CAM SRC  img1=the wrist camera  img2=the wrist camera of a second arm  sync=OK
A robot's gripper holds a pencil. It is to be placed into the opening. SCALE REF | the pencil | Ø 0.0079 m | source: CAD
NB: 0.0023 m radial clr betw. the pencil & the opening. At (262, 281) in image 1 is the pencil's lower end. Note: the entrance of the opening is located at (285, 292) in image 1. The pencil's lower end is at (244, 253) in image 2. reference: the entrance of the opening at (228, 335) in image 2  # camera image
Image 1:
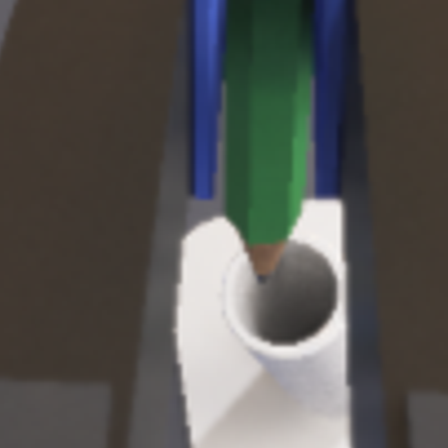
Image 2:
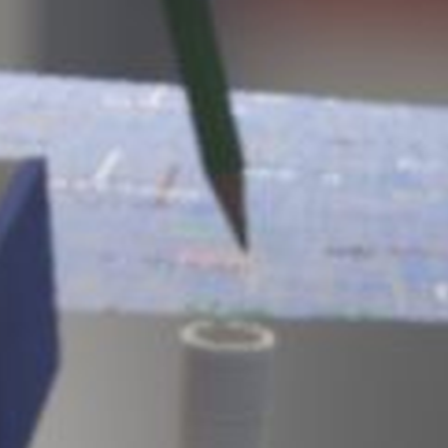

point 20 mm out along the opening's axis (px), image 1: (255, 251)
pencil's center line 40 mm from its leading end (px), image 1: (268, 49)
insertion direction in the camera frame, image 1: [0.17, 0.36, 0.92]
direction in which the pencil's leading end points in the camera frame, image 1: [0.00, 0.63, 0.78]
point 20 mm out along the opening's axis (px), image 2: (236, 214)
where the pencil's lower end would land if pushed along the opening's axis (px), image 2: (239, 336)
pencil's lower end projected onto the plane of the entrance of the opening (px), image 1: (282, 307)

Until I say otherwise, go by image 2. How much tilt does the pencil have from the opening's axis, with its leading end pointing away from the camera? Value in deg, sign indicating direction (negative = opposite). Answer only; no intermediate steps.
-10

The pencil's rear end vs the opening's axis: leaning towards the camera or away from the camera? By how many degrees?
away, 10°

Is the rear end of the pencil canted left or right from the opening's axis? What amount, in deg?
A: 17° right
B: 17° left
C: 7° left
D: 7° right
B

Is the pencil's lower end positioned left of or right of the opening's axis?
right

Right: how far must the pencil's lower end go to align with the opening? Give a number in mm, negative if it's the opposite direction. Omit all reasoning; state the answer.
-1.8
